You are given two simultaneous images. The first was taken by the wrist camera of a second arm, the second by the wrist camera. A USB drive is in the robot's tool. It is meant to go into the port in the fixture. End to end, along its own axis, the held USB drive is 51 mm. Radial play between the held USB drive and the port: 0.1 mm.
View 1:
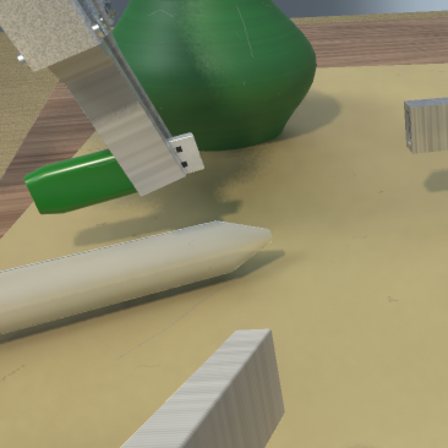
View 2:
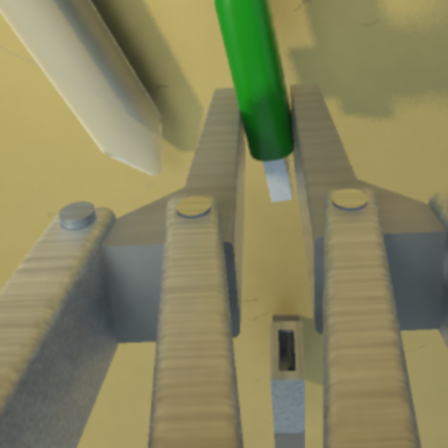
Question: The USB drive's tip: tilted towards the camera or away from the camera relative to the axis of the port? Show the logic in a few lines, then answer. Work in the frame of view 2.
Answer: Tip at (281, 182)
30 mm back along its center line: (256, 63)
If it were straight, that would be at (277, 74)
The difference has a component of 13.9 px away from the camera
At about 3.39 px/mm, that's 13.9 / 3.39 = 4.1 mm
Its tail end leans asin(4.1 / 30) = 8° that way, so its tip points towards the camera
Answer: towards
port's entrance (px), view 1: (408, 127)
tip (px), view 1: (198, 150)
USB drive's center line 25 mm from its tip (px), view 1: (120, 171)
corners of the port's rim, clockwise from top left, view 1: (405, 109), (408, 112), (410, 145), (407, 141)
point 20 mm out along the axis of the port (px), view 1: (353, 132)
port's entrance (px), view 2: (286, 349)
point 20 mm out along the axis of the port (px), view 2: (285, 313)
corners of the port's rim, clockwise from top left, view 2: (278, 329), (294, 328), (295, 371), (278, 371)
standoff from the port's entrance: 72.4 mm
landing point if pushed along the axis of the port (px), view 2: (286, 346)
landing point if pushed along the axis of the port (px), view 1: (408, 129)
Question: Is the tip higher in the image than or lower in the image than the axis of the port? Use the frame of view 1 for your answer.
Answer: lower
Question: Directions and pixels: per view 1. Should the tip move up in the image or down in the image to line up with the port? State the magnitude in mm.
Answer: 0.8 mm up
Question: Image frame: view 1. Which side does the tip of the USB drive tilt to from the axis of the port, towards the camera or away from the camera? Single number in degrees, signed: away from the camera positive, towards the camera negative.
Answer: +5
